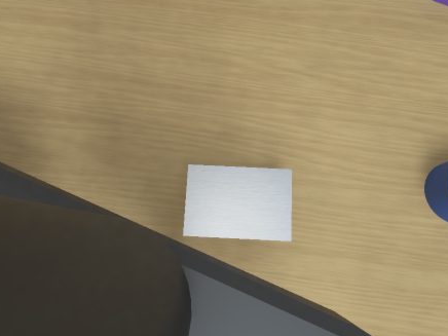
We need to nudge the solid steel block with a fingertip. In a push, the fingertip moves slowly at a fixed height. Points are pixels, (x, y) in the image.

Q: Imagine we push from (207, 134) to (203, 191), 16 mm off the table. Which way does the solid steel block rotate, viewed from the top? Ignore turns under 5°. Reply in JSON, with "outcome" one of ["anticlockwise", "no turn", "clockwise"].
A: {"outcome": "anticlockwise"}
